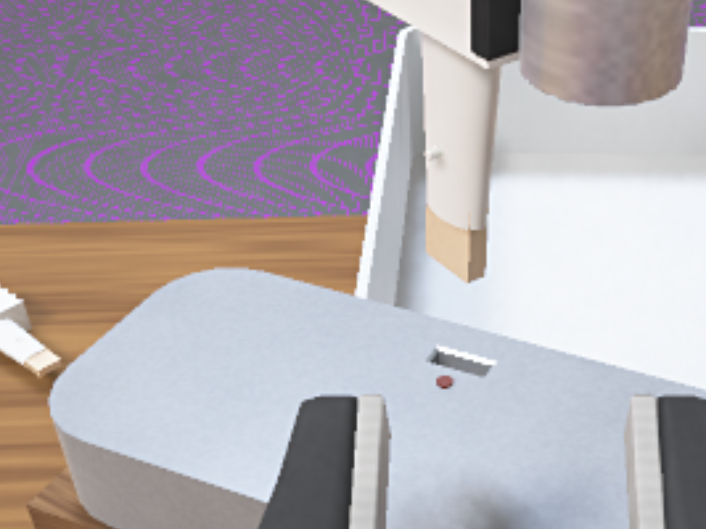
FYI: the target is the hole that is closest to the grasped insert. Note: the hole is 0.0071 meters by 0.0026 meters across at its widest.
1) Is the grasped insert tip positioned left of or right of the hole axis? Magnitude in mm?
0 mm
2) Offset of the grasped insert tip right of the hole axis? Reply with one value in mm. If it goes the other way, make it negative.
0
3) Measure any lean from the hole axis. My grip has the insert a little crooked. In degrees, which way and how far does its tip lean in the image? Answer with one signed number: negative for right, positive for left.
2.2°
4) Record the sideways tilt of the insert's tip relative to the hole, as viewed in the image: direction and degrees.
Left, 2.2°
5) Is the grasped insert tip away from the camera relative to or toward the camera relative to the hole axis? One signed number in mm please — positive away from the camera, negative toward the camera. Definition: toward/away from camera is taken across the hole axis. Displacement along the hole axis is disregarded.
-10
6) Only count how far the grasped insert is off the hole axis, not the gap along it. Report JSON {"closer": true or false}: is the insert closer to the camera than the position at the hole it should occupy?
{"closer": true}
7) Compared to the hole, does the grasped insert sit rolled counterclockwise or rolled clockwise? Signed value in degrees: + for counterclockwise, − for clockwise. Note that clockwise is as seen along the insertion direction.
-26.6
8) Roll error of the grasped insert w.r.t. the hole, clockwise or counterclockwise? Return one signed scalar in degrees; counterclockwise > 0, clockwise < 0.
-26.6
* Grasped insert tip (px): (455, 265)
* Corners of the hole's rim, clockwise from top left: (438, 348), (492, 362), (483, 375), (429, 360)
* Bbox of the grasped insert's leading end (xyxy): [426, 246, 485, 285]
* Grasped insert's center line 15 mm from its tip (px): (459, 129)
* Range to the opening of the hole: 13.6 cm
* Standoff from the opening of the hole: 20 mm
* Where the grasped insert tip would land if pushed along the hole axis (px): (458, 416)
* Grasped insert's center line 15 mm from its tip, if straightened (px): (452, 128)
